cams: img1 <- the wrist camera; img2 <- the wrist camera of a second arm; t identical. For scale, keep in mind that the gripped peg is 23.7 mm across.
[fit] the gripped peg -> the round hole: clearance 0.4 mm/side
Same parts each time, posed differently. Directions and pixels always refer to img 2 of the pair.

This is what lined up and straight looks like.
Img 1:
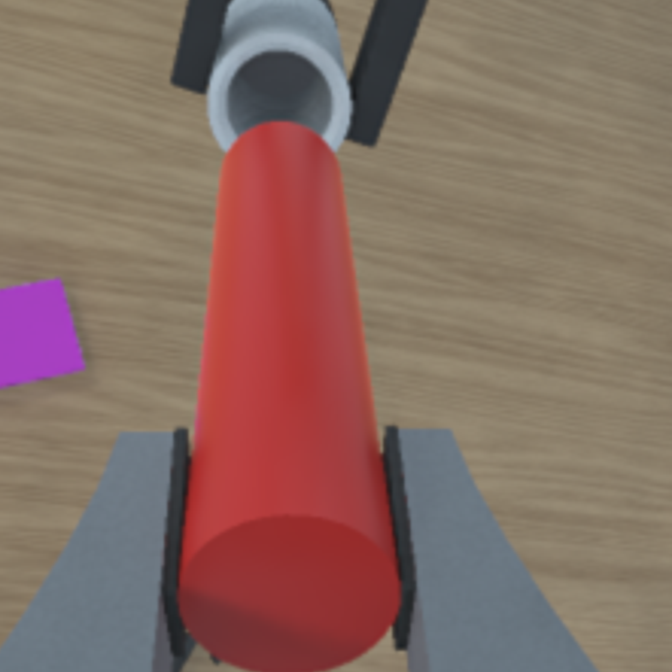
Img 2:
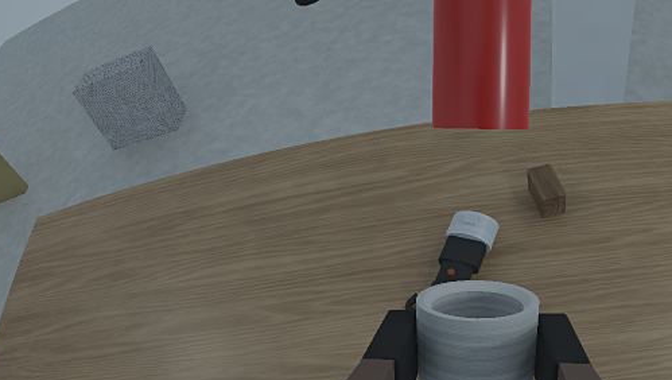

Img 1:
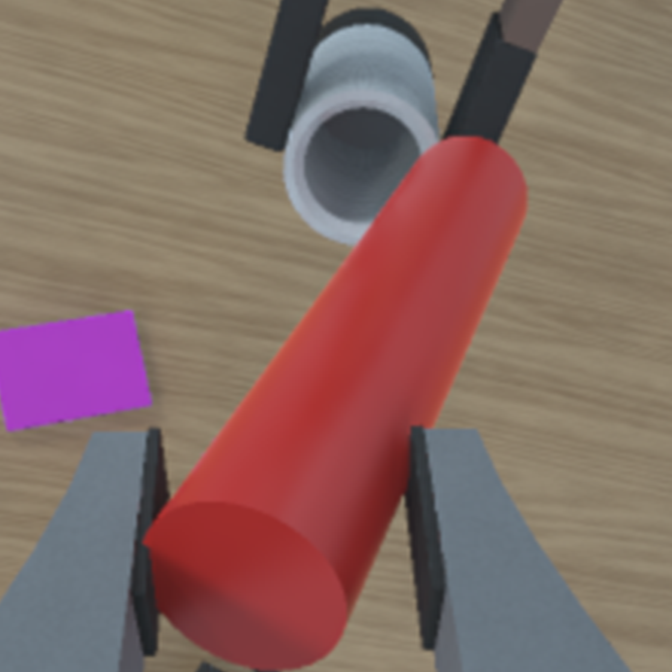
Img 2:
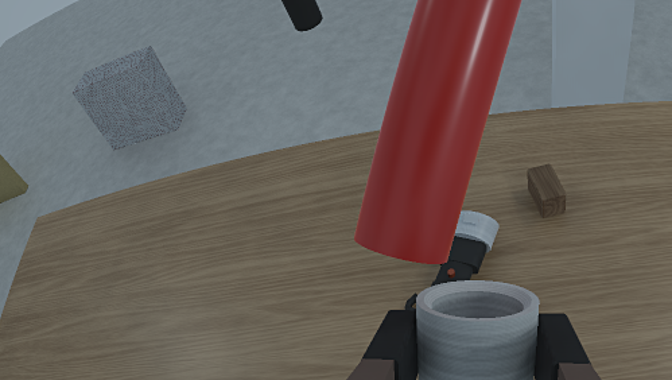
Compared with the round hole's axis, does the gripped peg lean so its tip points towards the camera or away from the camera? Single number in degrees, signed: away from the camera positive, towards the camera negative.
-3
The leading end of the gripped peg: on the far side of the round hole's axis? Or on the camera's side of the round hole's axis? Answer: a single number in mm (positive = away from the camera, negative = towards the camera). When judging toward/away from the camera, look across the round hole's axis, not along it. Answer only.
-6

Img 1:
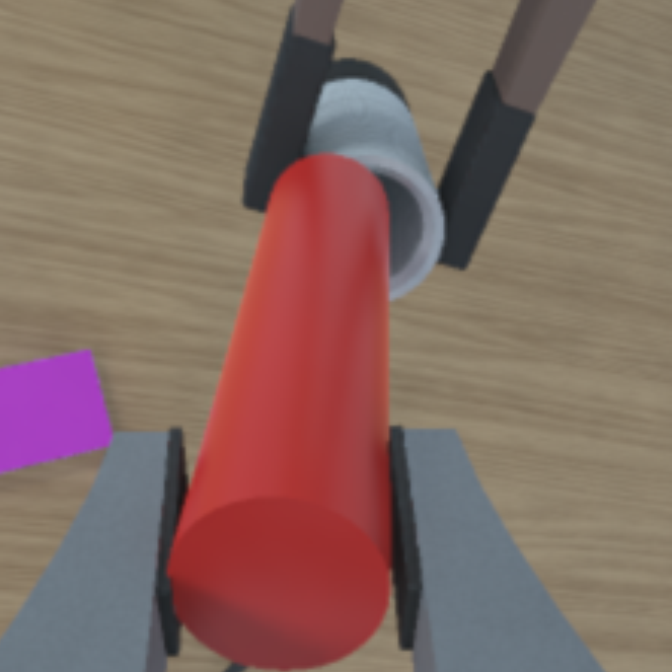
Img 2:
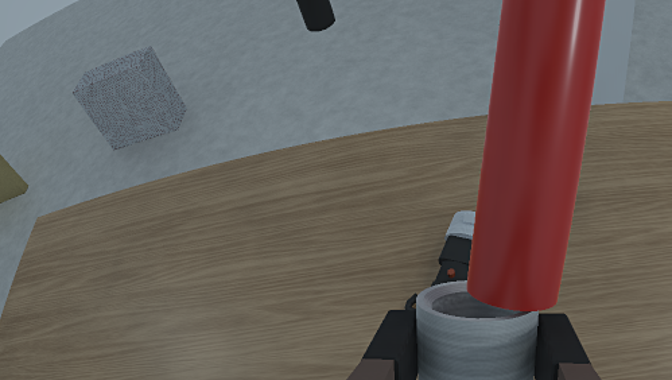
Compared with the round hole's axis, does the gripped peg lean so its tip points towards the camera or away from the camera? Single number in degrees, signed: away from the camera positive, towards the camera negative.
2
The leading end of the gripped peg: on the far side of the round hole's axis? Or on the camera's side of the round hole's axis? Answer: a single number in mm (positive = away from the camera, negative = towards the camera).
-3

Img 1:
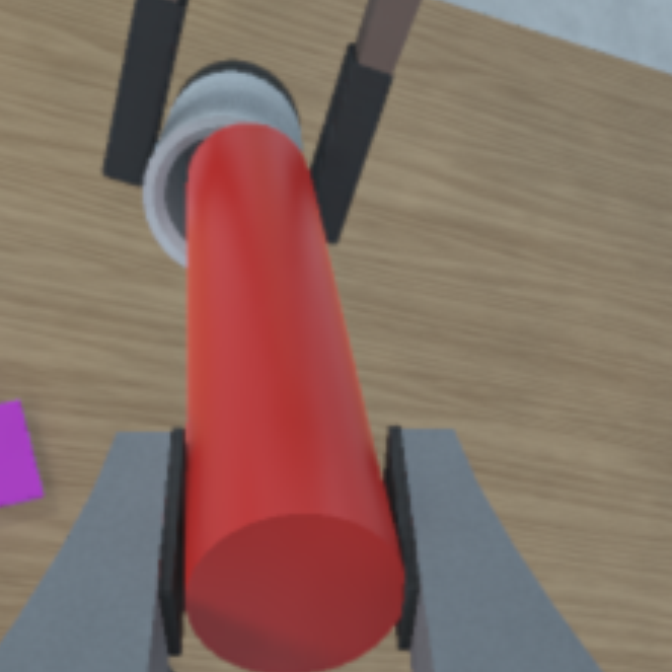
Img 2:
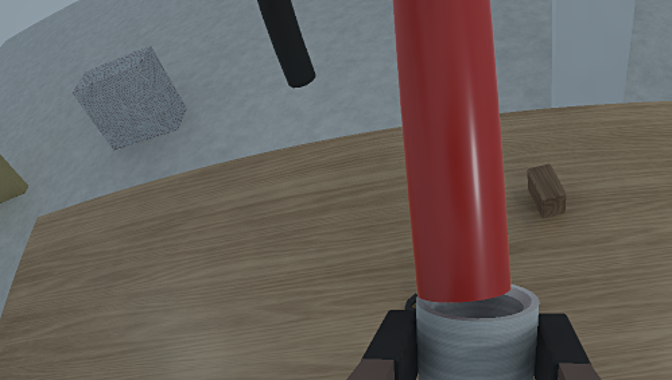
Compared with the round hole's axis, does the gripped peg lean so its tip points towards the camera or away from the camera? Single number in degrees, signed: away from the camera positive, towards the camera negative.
-5
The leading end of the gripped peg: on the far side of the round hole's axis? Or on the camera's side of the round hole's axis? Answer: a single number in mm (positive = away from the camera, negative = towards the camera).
-6
